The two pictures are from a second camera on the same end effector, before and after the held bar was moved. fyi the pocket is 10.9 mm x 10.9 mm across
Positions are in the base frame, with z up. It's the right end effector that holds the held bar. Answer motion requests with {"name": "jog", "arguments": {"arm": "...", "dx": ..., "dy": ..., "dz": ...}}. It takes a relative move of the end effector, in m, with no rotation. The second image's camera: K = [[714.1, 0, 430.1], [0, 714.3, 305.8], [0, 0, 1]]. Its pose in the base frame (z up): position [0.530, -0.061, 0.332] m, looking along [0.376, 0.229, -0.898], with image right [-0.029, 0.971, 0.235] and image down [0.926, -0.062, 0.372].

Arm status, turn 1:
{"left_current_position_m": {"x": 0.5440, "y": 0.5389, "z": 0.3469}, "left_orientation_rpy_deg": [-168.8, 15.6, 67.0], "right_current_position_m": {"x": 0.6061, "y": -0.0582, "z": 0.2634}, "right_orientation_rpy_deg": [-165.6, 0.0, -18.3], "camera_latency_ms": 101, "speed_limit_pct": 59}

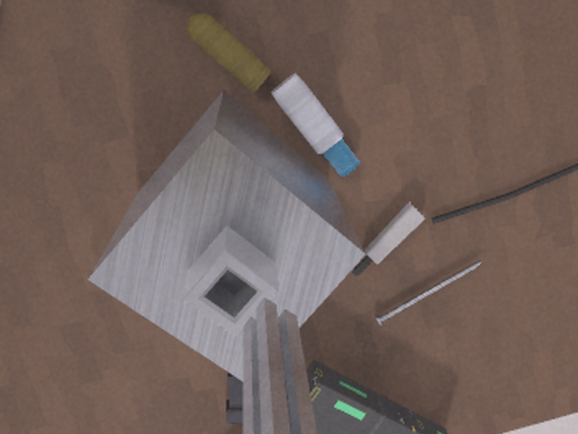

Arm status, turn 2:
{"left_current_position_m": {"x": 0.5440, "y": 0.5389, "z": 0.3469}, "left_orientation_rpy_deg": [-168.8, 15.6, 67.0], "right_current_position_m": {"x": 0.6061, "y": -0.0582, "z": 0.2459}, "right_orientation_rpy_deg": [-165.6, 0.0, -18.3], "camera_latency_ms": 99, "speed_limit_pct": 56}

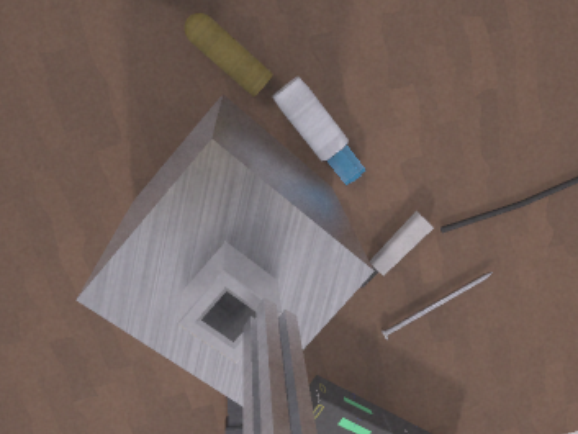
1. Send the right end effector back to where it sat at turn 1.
{"name": "jog", "arguments": {"arm": "right", "dx": 0.0000, "dy": 0.0000, "dz": 0.0175}}
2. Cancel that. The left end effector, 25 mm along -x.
{"name": "jog", "arguments": {"arm": "left", "dx": -0.0250, "dy": 0.0000, "dz": 0.0000}}
